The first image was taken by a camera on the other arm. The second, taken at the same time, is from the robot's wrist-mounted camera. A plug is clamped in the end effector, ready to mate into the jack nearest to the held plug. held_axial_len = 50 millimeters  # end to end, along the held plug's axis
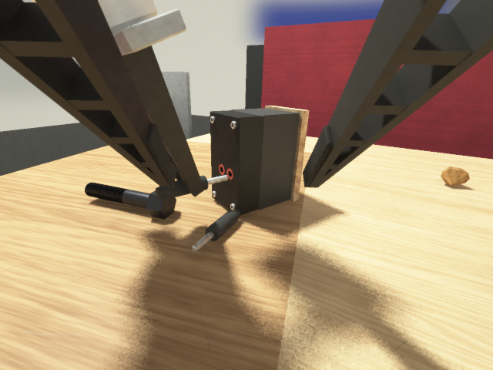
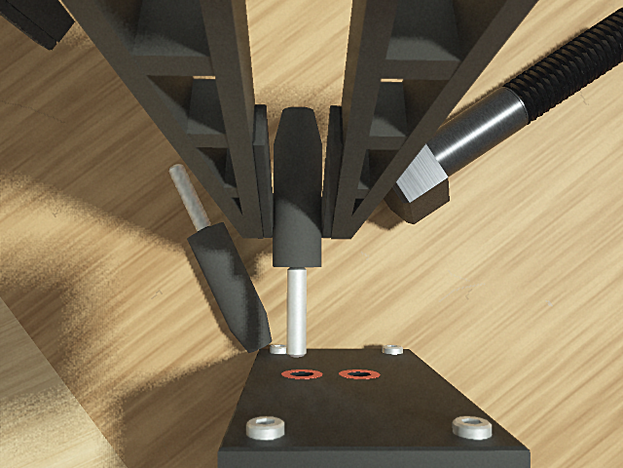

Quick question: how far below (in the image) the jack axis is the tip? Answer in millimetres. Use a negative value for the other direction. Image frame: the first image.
2.1
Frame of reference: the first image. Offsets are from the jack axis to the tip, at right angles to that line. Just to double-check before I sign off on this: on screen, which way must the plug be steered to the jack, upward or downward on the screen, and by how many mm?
Upward, 2.1 mm
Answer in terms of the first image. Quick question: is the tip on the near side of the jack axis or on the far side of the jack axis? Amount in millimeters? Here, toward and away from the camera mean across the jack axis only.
near side, 0.4 mm
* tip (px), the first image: (227, 177)
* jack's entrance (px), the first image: (230, 173)
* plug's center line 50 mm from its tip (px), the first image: (157, 193)
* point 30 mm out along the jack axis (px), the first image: (191, 182)
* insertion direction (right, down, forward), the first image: [0.80, -0.20, 0.56]
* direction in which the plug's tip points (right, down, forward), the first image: [0.80, -0.20, 0.56]
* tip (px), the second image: (296, 355)
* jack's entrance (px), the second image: (301, 374)
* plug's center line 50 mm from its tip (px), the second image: (298, 111)
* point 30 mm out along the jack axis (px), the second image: (303, 223)
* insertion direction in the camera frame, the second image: [-0.01, 1.00, -0.04]
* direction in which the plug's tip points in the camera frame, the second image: [-0.01, 1.00, -0.04]
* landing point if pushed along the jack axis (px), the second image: (296, 372)
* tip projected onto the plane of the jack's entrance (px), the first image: (230, 176)
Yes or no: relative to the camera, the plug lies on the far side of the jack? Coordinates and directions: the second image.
Yes
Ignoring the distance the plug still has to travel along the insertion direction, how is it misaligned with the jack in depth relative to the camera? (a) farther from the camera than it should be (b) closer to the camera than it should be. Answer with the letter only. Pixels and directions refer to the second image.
a
